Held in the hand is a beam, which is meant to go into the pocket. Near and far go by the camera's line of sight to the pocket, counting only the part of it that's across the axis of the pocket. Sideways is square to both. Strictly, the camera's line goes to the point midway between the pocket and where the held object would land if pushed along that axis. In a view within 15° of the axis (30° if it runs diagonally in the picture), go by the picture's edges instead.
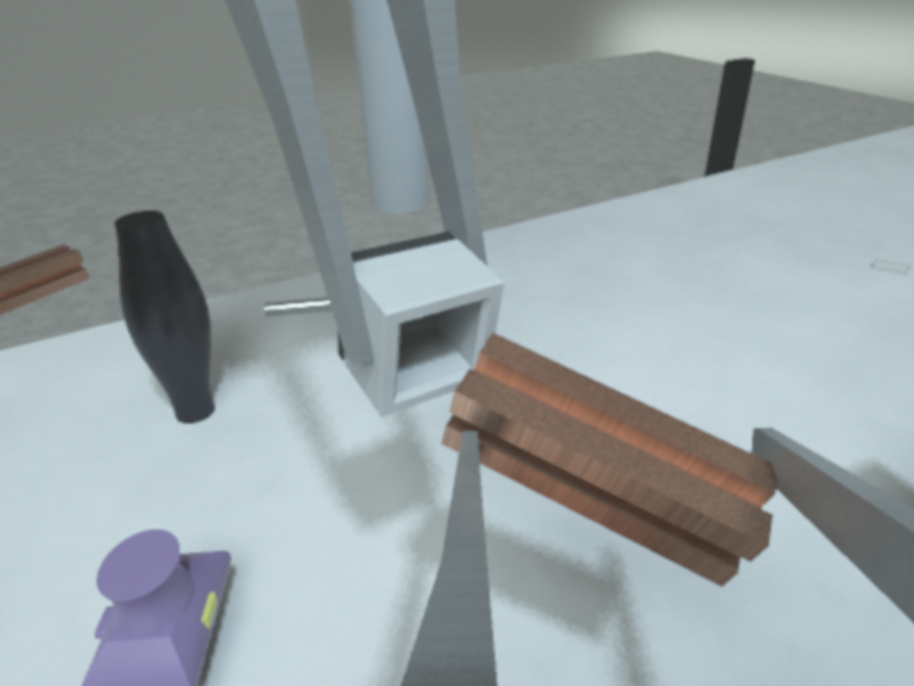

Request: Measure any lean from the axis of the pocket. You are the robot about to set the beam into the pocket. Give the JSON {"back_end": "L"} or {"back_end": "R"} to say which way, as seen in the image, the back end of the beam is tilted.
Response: {"back_end": "R"}

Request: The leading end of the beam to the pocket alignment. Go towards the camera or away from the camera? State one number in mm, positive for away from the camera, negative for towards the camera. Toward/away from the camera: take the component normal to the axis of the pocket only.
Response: -2.8

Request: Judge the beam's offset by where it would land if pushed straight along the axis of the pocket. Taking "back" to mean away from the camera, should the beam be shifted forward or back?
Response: forward

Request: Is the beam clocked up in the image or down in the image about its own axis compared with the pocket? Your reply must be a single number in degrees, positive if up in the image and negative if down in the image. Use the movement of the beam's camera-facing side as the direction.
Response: -5

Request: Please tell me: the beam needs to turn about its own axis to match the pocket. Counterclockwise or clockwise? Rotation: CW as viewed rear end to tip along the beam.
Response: clockwise

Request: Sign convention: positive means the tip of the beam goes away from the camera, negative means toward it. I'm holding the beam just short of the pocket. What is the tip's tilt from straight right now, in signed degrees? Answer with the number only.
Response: -26

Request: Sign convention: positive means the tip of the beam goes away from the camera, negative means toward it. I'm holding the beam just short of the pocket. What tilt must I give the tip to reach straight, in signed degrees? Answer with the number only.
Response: 26

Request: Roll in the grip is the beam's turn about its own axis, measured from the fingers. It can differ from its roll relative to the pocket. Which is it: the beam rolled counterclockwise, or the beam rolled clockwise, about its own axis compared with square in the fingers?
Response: clockwise

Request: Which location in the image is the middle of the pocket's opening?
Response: [442, 350]

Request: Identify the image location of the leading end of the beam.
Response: [466, 387]

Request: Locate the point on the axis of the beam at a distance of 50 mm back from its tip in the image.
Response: [673, 489]

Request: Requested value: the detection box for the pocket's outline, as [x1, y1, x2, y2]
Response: [399, 302, 486, 398]

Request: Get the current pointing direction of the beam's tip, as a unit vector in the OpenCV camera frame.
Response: [-0.89, -0.41, 0.18]

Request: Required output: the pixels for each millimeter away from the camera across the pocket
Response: 2.7

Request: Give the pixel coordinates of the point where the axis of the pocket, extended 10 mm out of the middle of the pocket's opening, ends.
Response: [464, 376]

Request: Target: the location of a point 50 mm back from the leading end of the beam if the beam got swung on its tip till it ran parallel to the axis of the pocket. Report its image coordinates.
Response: [614, 561]

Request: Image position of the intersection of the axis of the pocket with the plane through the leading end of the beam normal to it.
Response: [466, 378]

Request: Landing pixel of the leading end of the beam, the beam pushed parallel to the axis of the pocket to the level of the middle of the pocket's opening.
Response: [442, 360]

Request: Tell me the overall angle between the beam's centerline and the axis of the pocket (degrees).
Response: 34 deg
